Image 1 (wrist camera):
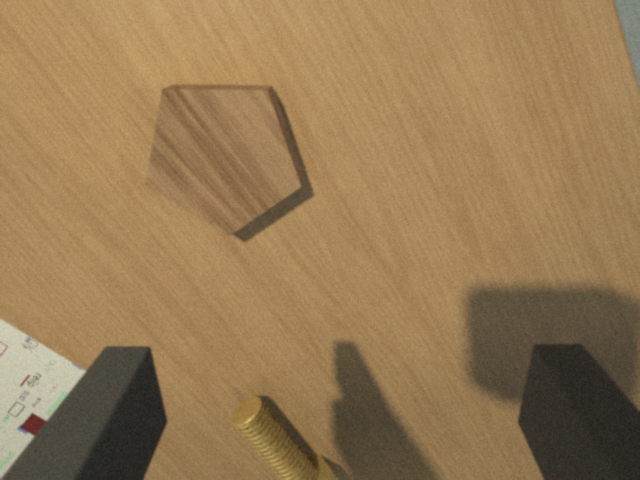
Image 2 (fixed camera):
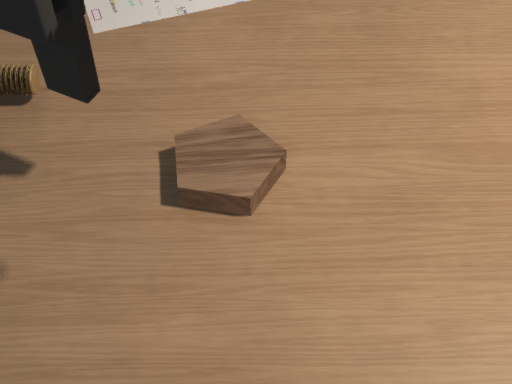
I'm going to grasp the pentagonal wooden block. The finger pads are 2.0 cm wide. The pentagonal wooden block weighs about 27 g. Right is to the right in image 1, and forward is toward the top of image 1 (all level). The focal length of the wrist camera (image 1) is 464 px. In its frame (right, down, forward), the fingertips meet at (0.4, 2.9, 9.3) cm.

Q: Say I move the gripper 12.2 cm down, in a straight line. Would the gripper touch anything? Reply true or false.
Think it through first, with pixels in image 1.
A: Path of the gripper's tip: (339, 386) to (336, 187)
Height above the table: 13.1 cm to 0.9 cm
After 11.6 cm, a finger hits the pentagonal wooden block at (252, 215).
Answer: true

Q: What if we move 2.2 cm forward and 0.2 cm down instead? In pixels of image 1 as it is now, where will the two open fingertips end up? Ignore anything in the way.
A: (146, 288) and (543, 284)

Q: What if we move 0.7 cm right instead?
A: (194, 387) and (561, 386)

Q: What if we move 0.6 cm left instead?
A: (130, 385) and (493, 385)

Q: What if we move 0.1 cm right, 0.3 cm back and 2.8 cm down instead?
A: (201, 320) and (484, 318)

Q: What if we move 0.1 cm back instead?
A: (160, 390) and (523, 389)

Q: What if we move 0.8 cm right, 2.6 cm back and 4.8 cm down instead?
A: (248, 342) and (480, 340)
